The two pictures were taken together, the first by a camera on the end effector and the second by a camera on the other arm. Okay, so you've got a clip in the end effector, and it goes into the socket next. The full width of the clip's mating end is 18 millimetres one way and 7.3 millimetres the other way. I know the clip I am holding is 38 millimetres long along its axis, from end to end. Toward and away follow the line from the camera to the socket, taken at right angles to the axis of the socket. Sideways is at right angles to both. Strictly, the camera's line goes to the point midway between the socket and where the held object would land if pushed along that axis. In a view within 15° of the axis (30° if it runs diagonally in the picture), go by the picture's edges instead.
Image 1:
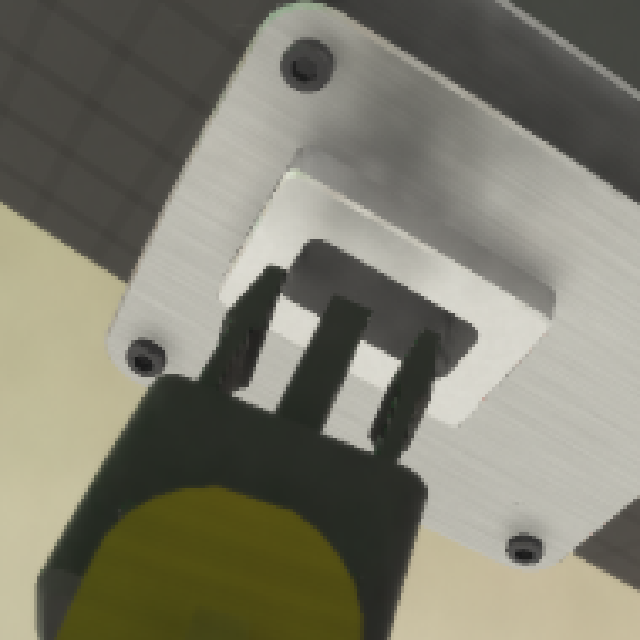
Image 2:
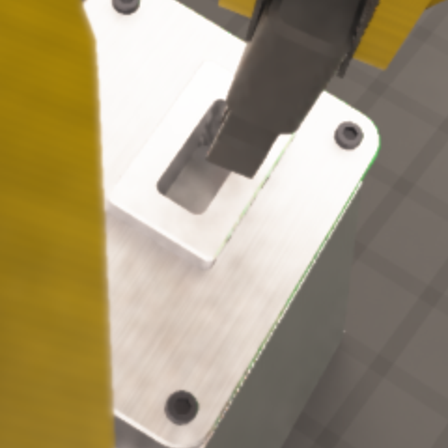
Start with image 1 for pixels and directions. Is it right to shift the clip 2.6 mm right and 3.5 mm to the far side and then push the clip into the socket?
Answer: Not yet. Swing the clip's tail end 4° right and 4° to the far side, pivoting on its tip. Roll it 12° clockwise, as seen from its tail end. Then make that move, and slide it straight in.
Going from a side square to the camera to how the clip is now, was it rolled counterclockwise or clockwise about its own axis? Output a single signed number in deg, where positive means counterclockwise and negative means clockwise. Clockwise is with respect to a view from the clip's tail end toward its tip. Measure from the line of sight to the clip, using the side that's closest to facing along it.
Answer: +4
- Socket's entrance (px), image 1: (378, 311)
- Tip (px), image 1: (342, 330)
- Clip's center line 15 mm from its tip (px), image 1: (290, 442)
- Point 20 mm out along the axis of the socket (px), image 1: (331, 466)
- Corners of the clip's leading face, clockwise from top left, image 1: (268, 262), (442, 335), (414, 395), (249, 326)
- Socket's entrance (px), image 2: (209, 155)
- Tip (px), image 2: (245, 124)
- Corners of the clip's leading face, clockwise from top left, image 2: (239, 71), (284, 91), (252, 180), (204, 160)
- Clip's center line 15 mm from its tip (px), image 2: (275, 71)
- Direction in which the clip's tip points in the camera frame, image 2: [-0.27, 0.41, 0.87]
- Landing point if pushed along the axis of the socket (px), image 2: (236, 148)
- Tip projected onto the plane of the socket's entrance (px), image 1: (362, 275)
